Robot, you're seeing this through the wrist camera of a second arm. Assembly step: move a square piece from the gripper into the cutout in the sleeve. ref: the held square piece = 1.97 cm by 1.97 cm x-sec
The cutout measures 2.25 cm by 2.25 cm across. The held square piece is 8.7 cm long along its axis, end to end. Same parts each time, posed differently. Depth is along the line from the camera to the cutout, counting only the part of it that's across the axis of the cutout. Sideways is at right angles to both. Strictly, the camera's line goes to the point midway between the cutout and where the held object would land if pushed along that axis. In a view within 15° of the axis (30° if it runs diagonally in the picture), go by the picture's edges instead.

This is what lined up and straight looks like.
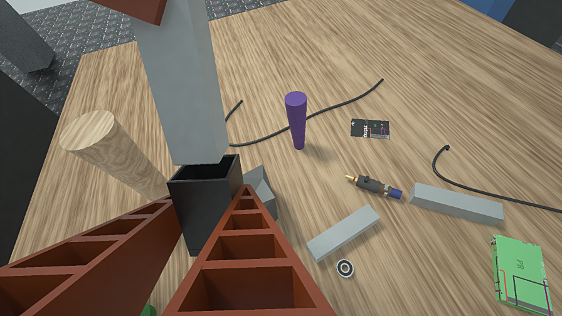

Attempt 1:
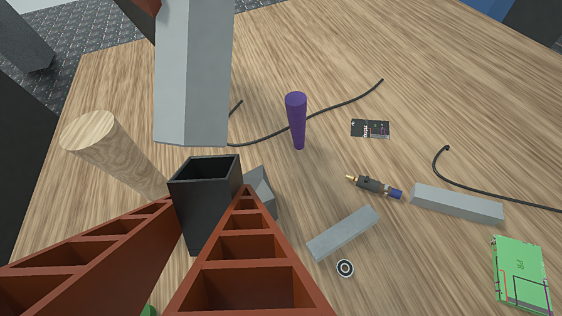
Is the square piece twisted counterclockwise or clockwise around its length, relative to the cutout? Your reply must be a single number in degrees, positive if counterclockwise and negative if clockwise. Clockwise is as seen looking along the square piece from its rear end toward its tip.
-33.4
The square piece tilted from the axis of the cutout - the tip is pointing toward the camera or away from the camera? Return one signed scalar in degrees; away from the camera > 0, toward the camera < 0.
-15.8
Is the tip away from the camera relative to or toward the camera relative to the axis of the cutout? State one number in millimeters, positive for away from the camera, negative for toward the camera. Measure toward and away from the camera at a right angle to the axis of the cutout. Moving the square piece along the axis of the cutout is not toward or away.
-10
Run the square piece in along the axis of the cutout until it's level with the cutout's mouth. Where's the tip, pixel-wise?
[199, 177]
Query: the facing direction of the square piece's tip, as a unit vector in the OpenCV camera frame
[-0.08, 0.99, 0.11]
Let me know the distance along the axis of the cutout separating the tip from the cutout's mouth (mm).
15 mm
